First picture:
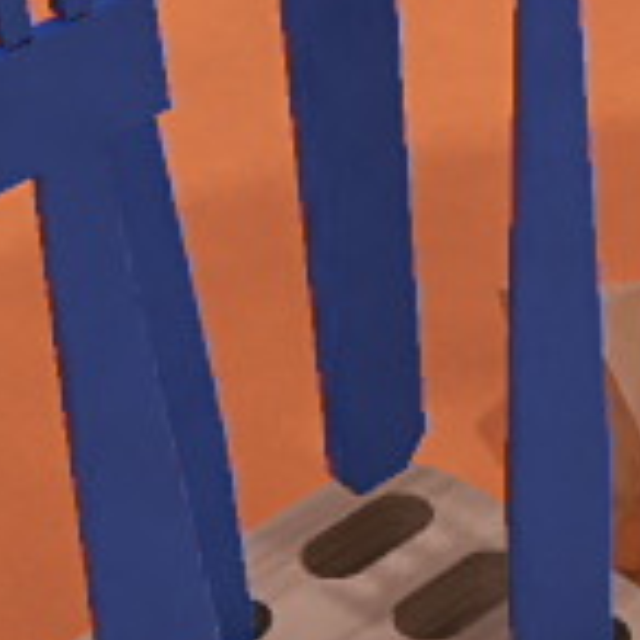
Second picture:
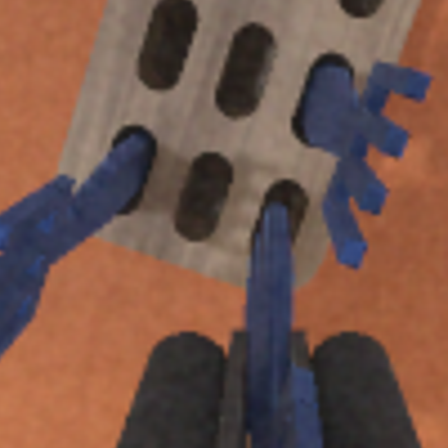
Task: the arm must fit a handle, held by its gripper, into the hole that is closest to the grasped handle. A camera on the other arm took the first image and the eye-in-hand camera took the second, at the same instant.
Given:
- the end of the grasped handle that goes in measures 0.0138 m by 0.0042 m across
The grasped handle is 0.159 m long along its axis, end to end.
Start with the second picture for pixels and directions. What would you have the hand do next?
Move the handle 1.9 mm right. Then guide it straight in.
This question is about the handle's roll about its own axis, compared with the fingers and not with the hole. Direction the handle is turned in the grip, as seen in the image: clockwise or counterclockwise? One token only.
clockwise
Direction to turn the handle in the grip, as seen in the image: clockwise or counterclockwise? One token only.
counterclockwise
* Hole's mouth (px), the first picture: (367, 535)
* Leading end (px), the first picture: (378, 476)
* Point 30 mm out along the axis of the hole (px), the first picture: (346, 324)
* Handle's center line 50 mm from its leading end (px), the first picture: (345, 85)
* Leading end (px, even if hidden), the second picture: (268, 234)
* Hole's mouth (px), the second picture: (278, 224)
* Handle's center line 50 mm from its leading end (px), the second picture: (268, 291)
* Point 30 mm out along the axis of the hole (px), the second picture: (279, 250)
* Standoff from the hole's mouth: 8.9 mm
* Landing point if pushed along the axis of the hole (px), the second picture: (268, 227)
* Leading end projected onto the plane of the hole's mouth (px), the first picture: (384, 535)
